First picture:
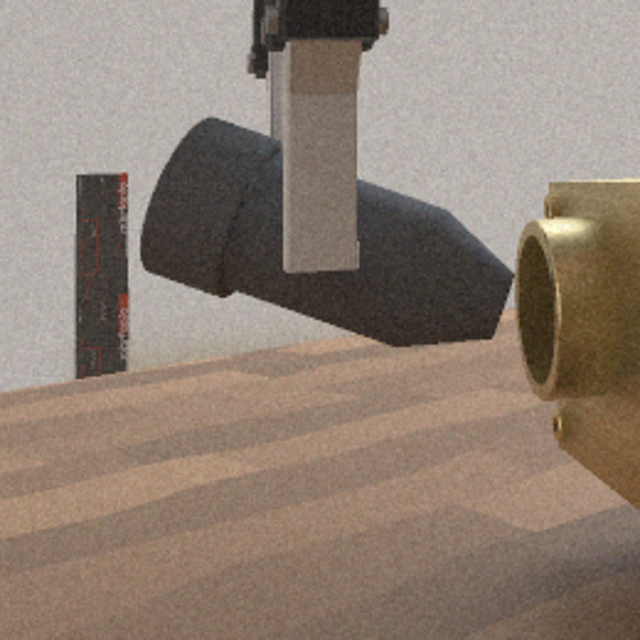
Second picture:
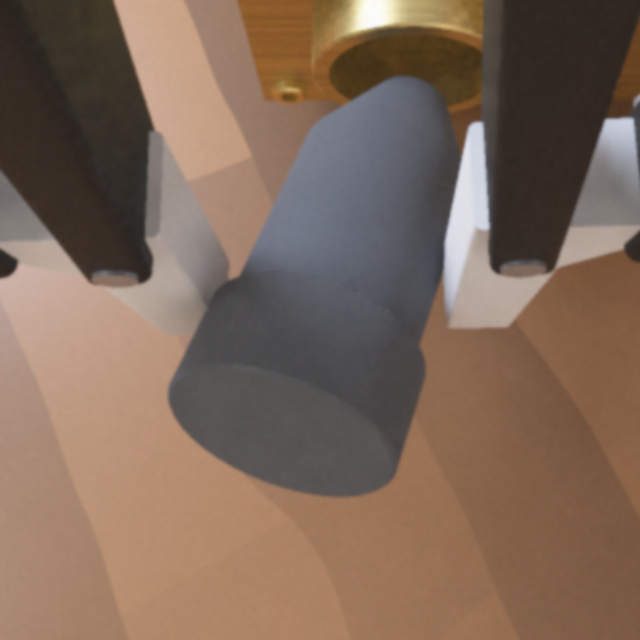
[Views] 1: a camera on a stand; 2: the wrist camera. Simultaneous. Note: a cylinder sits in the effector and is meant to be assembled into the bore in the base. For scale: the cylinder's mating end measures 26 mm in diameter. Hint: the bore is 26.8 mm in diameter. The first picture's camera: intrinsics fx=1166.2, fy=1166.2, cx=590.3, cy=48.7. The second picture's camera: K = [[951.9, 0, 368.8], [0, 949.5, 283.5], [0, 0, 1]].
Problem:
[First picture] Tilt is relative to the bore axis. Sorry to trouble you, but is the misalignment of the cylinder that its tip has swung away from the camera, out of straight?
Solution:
No
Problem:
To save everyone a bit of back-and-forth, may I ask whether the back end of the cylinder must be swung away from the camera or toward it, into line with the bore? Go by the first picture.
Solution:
Toward
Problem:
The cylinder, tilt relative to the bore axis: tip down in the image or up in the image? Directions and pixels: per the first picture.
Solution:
down
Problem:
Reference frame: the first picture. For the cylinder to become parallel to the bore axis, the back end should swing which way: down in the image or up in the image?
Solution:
down
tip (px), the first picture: [503, 306]
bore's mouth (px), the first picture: [535, 309]
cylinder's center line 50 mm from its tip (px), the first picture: [244, 215]
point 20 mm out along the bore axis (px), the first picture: [425, 318]
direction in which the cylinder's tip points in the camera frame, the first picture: [0.95, 0.32, -0.03]
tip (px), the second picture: [411, 106]
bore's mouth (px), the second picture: [410, 76]
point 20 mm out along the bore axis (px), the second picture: [411, 191]
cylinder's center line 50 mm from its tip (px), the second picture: [311, 357]
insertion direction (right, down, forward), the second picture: [0.00, -0.97, 0.26]
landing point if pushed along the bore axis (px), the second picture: [410, 73]
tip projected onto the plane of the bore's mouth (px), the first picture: [534, 303]
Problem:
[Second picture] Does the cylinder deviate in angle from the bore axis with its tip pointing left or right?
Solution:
right
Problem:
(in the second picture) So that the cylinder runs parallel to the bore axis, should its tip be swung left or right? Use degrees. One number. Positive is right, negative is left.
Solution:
-15
